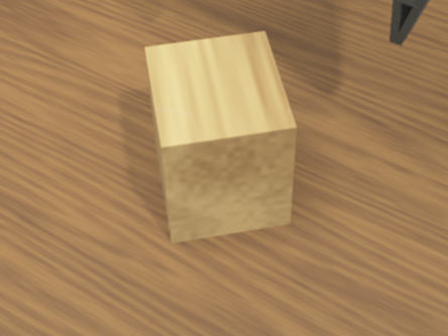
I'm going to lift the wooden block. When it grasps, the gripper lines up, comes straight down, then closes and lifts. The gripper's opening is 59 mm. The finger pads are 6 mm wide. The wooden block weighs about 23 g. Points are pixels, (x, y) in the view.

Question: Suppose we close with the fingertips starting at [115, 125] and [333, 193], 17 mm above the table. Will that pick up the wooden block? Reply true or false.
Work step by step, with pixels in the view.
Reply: Way in: clear.
The fingers overlap it by 20 mm from their tips.
Width at the pads: 40 mm
Once gripped, the pads press on it about 10° from head-on.
Weight: about 23 g
Center of mass: [218, 136], 7 mm horizontally from the middle of where it's gripped
The pads can hold that.
Answer: true
